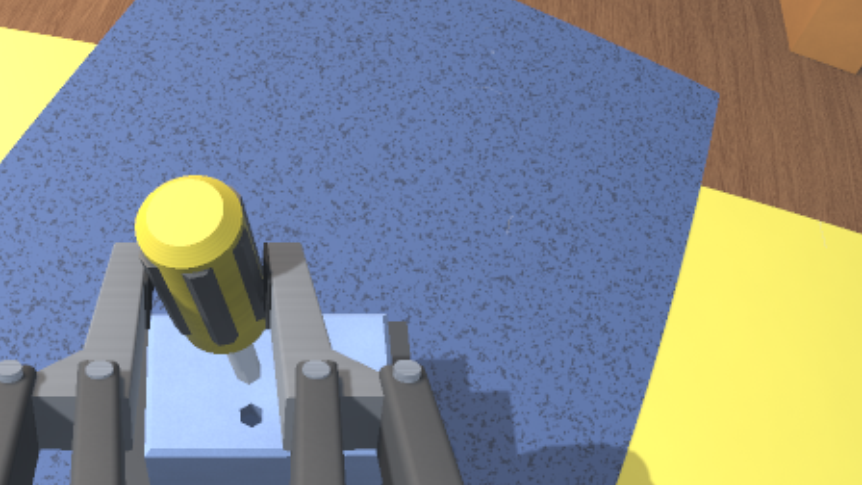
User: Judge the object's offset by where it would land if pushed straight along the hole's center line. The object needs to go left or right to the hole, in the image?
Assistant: Right
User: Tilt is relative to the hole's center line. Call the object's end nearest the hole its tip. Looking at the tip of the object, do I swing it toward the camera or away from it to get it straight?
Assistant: Toward
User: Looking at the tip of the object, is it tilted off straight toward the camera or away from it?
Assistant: Away
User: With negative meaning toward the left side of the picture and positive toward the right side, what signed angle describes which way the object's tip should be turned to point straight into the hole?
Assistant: -11°
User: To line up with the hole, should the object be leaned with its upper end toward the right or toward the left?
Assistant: Its upper end should be leaned toward the right.
